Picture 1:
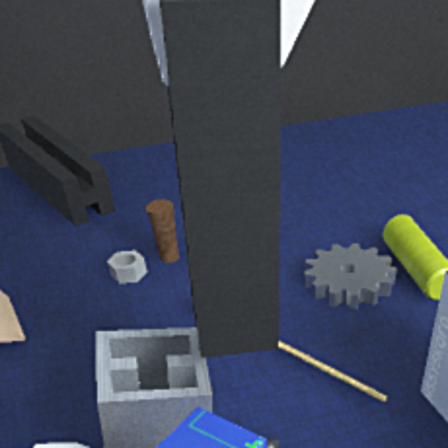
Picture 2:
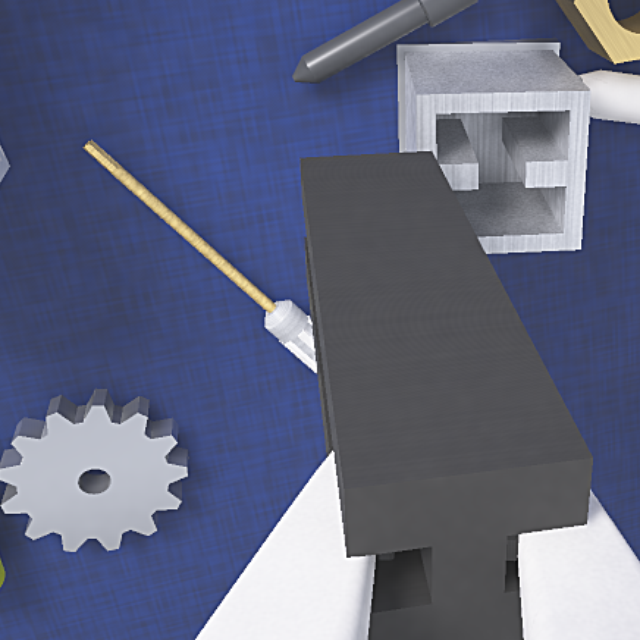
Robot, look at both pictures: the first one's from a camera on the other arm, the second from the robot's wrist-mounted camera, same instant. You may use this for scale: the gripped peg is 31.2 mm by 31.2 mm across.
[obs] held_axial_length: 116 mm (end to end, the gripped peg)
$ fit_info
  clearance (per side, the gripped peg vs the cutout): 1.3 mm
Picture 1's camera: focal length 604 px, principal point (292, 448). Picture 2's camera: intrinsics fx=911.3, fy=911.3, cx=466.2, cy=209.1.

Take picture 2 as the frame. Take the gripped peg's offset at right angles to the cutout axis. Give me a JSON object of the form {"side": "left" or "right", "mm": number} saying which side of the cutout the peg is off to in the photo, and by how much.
{"side": "left", "mm": 34.7}

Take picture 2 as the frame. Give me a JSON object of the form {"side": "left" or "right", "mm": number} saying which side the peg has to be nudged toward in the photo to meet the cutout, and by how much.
{"side": "right", "mm": 34.7}
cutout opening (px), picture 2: (502, 175)
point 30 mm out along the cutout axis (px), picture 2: (523, 221)
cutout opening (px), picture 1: (152, 362)

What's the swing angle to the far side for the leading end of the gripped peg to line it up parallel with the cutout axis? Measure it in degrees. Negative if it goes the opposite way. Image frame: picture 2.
2

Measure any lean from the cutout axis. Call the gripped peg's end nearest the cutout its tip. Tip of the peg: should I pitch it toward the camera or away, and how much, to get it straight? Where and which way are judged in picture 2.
Away, 2°
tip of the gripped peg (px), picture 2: (368, 214)
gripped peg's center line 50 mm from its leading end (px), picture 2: (397, 317)
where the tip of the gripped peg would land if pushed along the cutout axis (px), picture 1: (233, 350)
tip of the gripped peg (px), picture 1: (234, 330)

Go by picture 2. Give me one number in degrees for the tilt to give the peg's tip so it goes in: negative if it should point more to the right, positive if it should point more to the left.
-5°

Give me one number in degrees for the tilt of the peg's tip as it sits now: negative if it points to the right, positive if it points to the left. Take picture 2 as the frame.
+5°
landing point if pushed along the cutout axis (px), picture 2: (367, 198)

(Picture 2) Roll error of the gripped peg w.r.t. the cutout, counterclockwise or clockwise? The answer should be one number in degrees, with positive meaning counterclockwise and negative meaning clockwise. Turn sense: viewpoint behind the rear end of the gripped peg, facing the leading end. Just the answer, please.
0
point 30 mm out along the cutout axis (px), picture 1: (147, 300)
